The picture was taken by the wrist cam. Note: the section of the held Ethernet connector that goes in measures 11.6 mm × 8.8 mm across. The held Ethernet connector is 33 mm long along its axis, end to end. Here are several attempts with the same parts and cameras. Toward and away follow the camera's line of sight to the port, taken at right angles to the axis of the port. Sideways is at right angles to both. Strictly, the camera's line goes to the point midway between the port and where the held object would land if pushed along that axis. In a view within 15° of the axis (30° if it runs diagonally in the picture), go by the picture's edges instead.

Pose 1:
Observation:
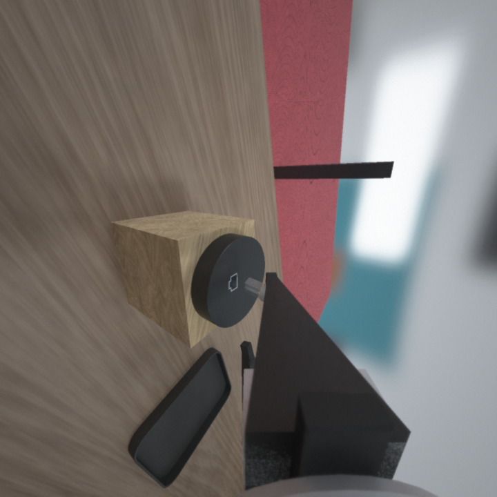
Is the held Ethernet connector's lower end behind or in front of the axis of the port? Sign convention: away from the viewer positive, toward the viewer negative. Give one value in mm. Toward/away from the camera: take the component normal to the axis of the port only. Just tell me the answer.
2.8
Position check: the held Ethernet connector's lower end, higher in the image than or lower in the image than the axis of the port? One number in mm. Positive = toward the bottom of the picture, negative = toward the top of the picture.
-2.0
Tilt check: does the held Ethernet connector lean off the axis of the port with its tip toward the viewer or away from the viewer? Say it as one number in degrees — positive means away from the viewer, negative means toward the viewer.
3
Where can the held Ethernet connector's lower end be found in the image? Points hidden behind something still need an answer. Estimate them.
[248, 284]
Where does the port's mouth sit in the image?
[234, 282]
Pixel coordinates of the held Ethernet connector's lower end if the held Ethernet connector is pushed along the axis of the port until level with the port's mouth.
[236, 280]
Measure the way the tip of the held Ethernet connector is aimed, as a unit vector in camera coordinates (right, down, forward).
[-0.77, -0.22, 0.60]

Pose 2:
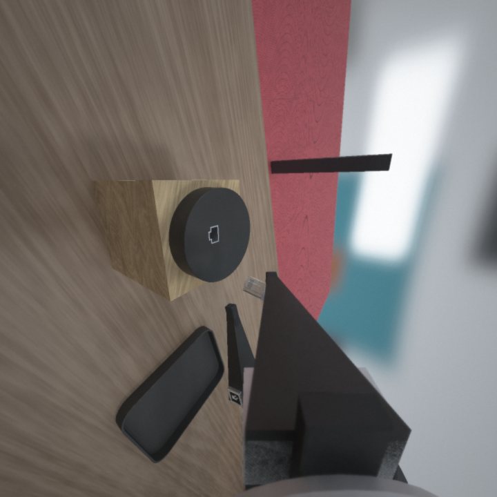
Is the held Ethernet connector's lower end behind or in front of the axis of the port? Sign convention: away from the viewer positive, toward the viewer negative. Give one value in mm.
16.4
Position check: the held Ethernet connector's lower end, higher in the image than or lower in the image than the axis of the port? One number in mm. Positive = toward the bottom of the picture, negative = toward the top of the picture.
29.9
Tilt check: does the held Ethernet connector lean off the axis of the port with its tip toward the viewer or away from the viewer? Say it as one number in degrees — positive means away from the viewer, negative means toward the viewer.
-15
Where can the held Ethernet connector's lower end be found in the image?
[246, 283]
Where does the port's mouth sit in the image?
[214, 234]
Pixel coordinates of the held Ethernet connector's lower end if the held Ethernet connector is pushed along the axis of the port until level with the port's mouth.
[217, 272]
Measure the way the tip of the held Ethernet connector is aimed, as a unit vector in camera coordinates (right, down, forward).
[-0.88, -0.35, 0.32]

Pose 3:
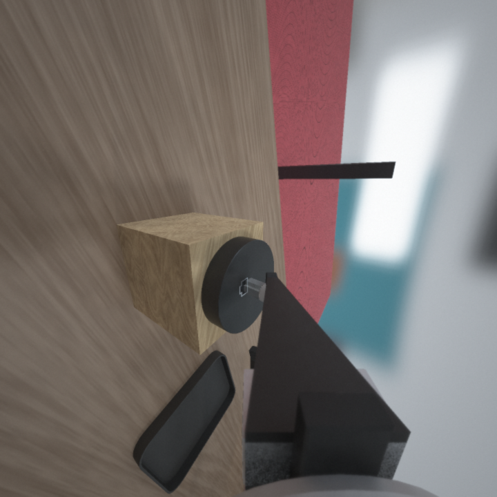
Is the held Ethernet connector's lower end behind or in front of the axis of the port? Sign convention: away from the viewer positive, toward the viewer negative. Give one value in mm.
1.1
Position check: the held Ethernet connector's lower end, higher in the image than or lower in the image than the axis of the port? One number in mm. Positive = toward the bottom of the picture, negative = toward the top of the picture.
-2.0
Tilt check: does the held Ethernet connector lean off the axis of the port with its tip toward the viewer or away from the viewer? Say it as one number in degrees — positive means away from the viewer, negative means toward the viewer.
3
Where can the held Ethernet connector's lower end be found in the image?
[248, 285]
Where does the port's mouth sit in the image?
[244, 287]
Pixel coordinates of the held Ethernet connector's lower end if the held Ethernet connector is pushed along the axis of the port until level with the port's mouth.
[246, 284]
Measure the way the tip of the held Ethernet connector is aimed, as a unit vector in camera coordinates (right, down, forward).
[-0.78, -0.20, 0.60]

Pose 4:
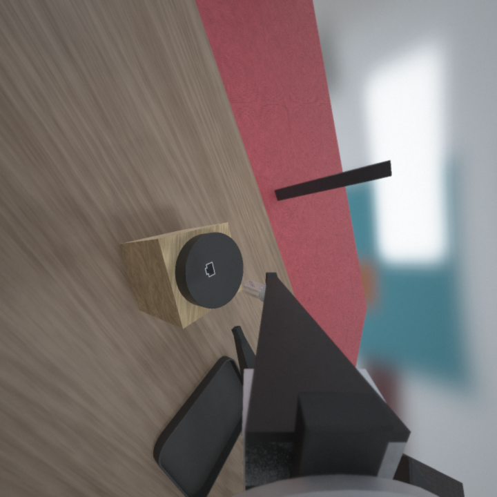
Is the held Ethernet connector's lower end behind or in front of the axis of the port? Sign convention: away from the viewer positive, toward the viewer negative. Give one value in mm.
-7.3
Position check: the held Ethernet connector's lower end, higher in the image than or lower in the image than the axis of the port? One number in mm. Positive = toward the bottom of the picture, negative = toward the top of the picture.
12.0
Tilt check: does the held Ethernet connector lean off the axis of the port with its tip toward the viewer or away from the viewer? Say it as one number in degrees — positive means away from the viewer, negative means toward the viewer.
-8
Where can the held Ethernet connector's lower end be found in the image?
[247, 286]
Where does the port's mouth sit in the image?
[210, 269]
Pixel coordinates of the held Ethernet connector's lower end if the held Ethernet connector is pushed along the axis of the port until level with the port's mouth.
[203, 280]
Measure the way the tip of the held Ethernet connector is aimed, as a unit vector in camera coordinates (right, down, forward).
[-0.82, -0.18, 0.55]

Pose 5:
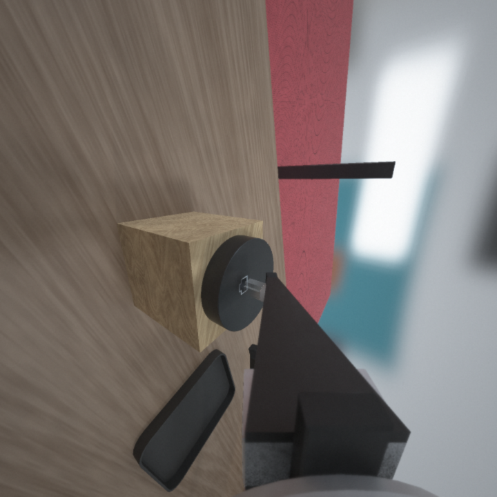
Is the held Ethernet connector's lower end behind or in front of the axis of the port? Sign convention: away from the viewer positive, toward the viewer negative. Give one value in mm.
0.0
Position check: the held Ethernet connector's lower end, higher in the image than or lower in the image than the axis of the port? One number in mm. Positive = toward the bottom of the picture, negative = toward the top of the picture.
0.0
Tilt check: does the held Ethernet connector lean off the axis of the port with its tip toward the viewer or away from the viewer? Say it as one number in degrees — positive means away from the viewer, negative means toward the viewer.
0
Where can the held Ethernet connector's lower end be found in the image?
[247, 286]
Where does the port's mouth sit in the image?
[244, 285]
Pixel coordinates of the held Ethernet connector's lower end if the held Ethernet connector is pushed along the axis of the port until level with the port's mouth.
[244, 285]
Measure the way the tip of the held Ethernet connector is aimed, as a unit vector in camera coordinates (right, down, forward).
[-0.82, -0.18, 0.55]

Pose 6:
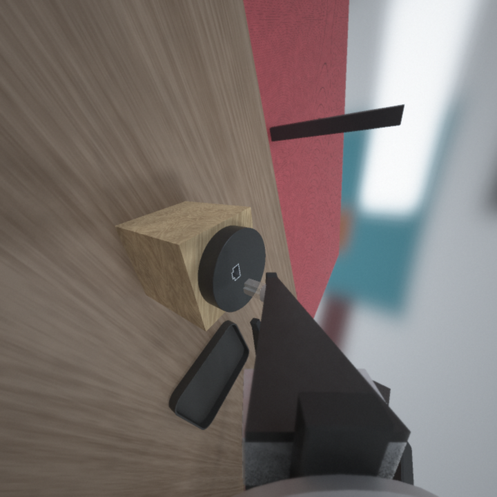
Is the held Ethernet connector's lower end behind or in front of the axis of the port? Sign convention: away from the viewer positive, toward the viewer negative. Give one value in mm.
-7.7
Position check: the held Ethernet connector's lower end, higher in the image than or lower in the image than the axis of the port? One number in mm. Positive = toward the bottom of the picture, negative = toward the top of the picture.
8.0
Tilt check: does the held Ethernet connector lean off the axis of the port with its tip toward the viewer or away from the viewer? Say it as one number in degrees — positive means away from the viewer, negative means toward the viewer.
0
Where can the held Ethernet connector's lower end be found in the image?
[247, 286]
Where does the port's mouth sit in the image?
[236, 272]
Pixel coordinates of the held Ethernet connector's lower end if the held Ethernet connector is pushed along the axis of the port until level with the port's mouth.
[228, 279]
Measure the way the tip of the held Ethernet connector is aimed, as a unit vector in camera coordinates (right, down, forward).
[-0.81, -0.18, 0.55]

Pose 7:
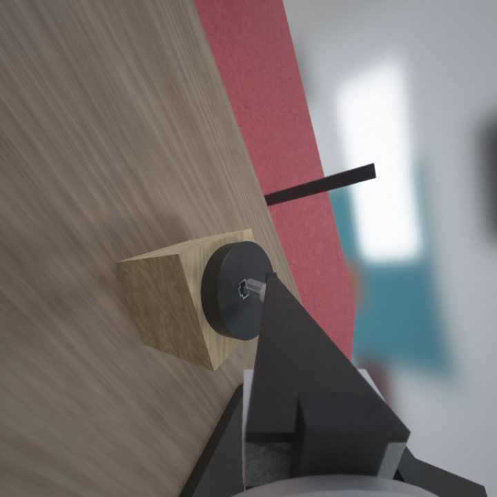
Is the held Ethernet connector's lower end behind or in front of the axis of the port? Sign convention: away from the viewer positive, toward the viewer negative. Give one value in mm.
1.5
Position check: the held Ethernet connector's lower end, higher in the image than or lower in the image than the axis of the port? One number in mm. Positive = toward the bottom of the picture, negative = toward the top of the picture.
-2.1
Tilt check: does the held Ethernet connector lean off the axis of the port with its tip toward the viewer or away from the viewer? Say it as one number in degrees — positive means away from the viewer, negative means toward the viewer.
-5
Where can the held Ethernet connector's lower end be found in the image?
[247, 286]
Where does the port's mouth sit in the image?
[244, 288]
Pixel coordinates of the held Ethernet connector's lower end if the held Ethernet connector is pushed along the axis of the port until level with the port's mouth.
[245, 286]
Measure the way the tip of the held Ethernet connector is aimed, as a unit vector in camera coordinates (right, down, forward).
[-0.82, -0.18, 0.55]

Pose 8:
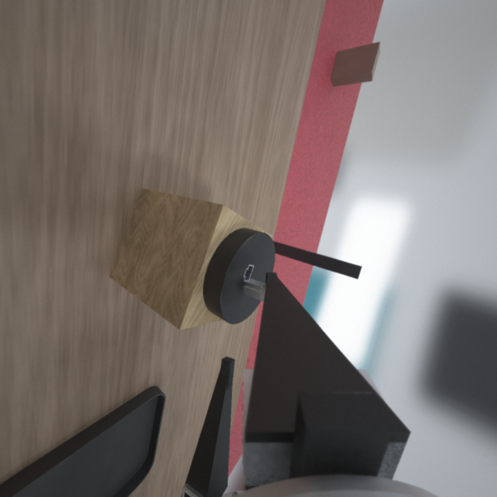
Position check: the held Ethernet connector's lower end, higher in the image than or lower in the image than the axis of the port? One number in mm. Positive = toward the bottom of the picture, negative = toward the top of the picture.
10.0
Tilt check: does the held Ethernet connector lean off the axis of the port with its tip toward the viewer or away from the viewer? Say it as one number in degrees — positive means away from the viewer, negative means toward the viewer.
4
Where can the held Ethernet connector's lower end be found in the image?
[247, 286]
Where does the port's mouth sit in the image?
[248, 273]
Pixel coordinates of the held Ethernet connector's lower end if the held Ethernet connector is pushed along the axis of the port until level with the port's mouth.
[244, 285]
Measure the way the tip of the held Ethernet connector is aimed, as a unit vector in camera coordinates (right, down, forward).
[-0.82, -0.18, 0.55]
